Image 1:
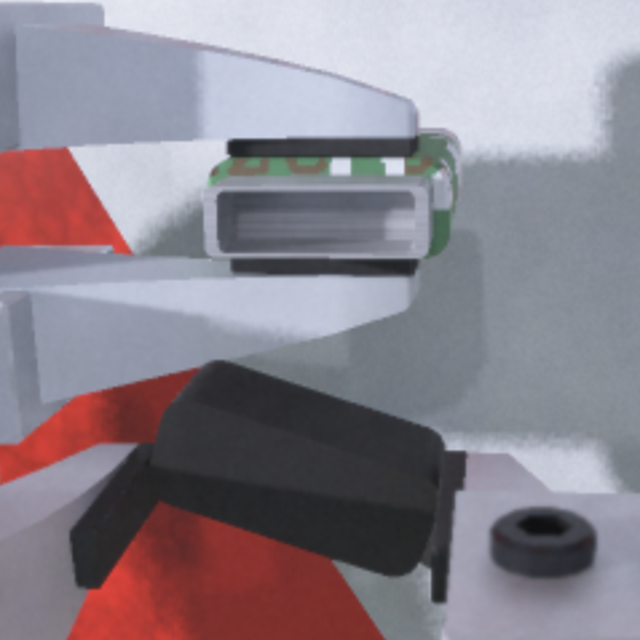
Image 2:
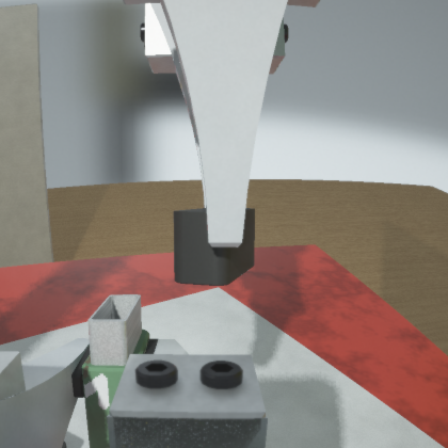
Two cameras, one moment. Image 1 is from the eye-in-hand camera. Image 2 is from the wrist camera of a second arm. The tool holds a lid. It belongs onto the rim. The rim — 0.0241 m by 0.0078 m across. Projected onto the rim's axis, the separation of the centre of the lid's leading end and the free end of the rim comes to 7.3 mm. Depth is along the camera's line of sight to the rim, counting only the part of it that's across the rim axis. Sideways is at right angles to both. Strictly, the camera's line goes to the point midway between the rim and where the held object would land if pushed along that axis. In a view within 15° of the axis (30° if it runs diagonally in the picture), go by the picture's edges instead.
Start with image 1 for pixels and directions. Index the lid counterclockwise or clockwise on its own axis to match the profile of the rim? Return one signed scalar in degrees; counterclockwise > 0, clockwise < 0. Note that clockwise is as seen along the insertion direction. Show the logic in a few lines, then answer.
Across its leading end, its midline runs from x=189, y=400 to x=436, y=481
Matched to the rim, that would run from x=186, y=437 to x=443, y=443
So it's rolled about 18° clockwise
Final answer: 18
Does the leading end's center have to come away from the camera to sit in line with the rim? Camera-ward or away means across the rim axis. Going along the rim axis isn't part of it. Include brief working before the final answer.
Image 1: leading end at x=312, y=440, rim at x=314, y=221
Image 2: leading end at x=218, y=273, rim at x=116, y=306
Let g be the gap along the axis, d the offset away from image 1's camera, and s the offset to the right in image 1
s ≈ 11.6 mm
In image 1 it looks 16.9 mm out along the axis: 0.22 g + 0.95 d - 0.21 s = 16.9
In image 2 it looks 6.2 mm out along the axis: 0.97 g - 0.16 d + 0.18 s = 6.2
Solving: g = 7.3 mm, d = 18.7 mm
Final answer: No
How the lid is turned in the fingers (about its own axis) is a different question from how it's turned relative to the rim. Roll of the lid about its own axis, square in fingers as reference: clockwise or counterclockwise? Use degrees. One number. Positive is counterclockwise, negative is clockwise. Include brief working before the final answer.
Across its leading end, its midline runs from x=189, y=400 to x=436, y=481
Square in the fingers, that would run from x=186, y=437 to x=443, y=443
So it's rolled about 18° clockwise
Final answer: -18
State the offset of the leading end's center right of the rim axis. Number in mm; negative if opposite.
11.6
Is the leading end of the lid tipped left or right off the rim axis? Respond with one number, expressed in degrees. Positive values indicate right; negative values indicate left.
0
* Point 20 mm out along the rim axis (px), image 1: x=280, y=258
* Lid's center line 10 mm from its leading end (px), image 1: x=297, y=476
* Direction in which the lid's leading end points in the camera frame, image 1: [0.05, -0.33, 0.94]
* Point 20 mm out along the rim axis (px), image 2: x=113, y=214
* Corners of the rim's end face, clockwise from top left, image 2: x=110, y=294, x=141, y=294, x=125, y=321, x=86, y=321
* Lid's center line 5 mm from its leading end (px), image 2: x=218, y=249
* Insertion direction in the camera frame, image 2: [0.01, 0.96, 0.27]
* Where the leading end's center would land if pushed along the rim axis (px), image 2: x=217, y=306
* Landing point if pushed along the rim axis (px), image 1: x=322, y=418
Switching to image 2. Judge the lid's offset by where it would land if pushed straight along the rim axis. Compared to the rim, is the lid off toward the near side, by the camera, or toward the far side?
Toward the near side, 1.3 mm.
